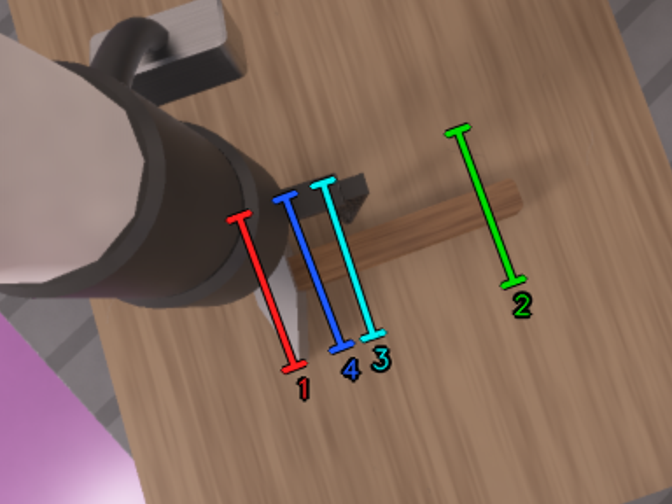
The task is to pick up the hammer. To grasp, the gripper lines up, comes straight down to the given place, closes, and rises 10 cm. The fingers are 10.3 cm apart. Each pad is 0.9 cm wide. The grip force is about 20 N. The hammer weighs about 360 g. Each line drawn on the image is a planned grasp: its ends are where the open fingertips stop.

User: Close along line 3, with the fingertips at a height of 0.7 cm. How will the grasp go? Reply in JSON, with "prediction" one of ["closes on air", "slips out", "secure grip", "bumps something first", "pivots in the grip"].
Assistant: {"prediction": "secure grip"}
